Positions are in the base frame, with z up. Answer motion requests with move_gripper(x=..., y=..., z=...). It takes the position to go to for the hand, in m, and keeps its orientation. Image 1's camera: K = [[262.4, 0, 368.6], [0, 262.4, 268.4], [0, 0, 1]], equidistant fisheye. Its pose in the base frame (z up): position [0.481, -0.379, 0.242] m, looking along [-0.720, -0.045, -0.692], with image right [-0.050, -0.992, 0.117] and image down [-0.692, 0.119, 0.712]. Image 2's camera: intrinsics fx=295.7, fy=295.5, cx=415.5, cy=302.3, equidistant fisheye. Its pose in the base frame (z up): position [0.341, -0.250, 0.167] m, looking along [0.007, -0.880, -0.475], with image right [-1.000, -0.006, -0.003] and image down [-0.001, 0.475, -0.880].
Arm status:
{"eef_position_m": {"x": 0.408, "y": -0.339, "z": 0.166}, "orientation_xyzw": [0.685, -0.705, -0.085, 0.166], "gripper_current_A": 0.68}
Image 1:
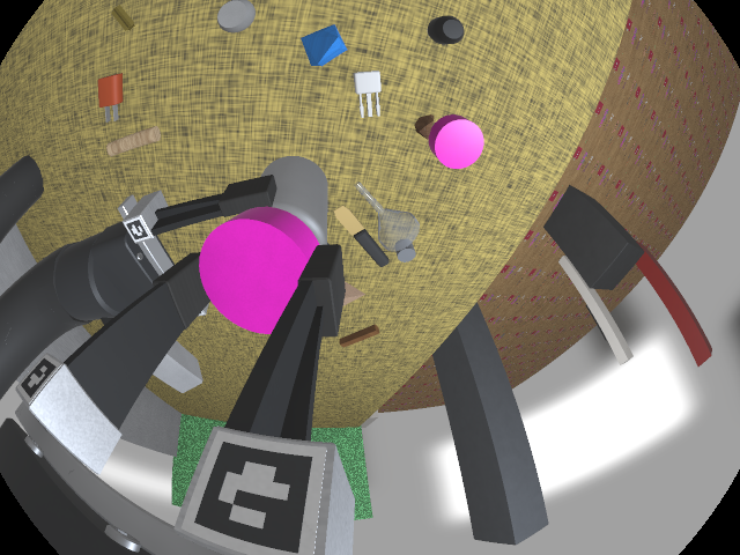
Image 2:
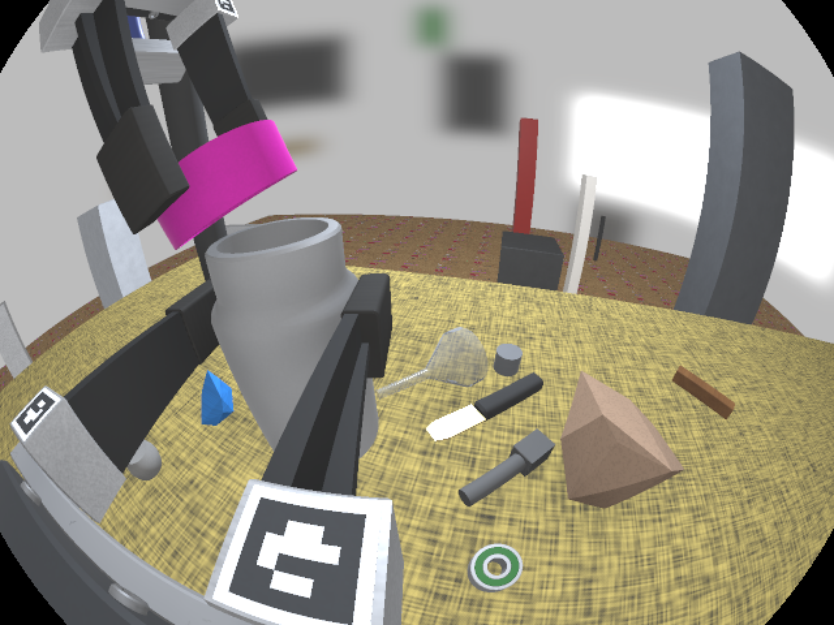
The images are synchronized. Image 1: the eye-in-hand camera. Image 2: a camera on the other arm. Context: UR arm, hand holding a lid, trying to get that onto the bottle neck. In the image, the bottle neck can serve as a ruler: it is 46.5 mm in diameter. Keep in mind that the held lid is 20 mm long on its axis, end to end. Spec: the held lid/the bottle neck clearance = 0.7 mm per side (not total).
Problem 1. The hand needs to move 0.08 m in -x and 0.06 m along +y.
move_gripper(x=0.328, y=-0.279, z=0.166)
